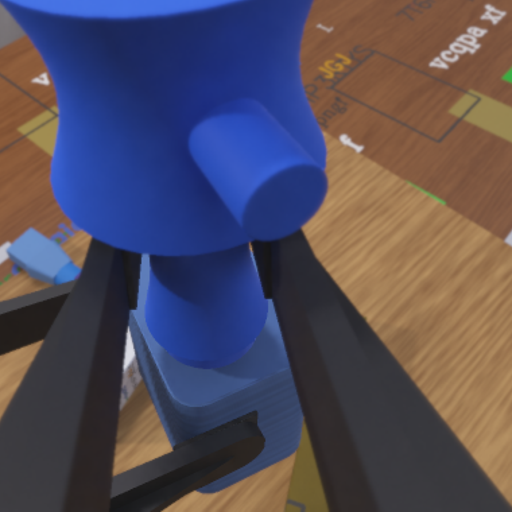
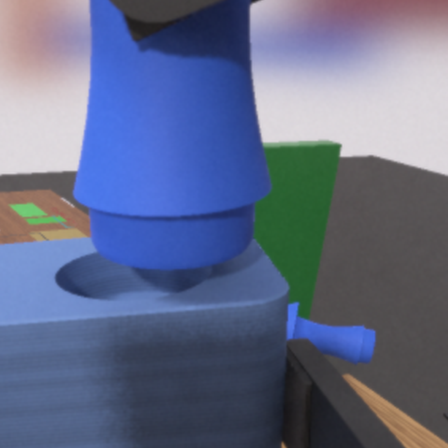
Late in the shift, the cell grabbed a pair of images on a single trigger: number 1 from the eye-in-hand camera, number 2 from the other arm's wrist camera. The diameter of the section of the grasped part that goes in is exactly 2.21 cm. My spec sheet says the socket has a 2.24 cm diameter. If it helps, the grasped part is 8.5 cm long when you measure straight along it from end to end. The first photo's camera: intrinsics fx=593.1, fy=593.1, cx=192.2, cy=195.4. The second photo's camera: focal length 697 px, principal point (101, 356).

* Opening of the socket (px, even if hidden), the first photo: (205, 315)
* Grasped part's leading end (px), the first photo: (208, 325)
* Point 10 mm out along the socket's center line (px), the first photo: (203, 288)
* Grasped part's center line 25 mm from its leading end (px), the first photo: (199, 251)
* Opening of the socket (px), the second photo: (132, 270)
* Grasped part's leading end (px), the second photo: (171, 242)
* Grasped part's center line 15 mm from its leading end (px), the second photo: (170, 129)
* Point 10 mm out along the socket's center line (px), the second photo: (128, 201)
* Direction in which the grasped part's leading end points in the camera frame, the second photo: [0.06, 0.88, 0.47]
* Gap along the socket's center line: 4.3 mm
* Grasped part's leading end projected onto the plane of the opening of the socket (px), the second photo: (172, 271)
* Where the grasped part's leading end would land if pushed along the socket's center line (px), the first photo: (209, 336)
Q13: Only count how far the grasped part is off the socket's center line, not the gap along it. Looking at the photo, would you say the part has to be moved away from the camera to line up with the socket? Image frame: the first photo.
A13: Yes
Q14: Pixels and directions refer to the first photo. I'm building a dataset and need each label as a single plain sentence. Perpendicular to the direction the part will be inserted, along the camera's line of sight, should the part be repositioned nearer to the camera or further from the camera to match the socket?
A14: It should be repositioned further from the camera.
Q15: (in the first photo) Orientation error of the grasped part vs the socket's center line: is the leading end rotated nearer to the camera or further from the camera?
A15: Further
